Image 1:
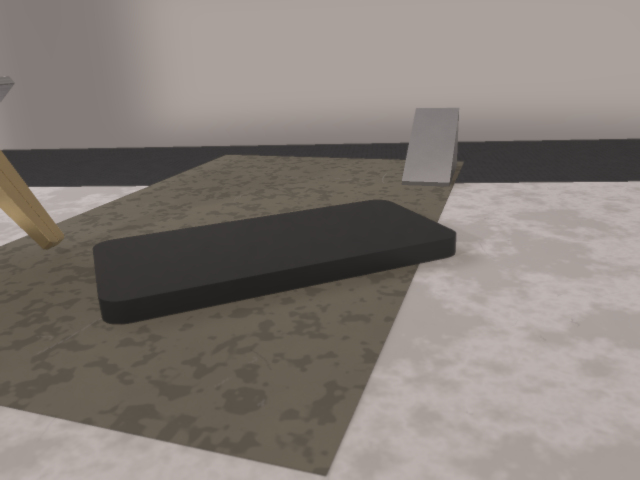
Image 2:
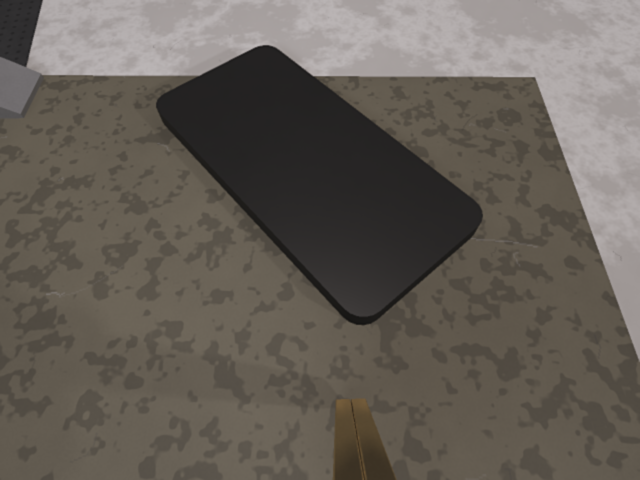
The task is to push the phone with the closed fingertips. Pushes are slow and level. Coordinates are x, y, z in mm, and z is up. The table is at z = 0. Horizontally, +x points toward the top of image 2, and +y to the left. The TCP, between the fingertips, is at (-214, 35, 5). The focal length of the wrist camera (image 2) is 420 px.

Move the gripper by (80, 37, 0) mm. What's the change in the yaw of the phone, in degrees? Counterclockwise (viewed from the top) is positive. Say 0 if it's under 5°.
0

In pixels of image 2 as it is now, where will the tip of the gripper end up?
(262, 219)

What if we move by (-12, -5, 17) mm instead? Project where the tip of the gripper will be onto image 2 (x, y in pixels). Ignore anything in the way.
(371, 438)

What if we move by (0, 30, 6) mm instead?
(263, 403)

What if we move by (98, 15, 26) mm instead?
(308, 148)

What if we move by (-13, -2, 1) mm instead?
(356, 448)
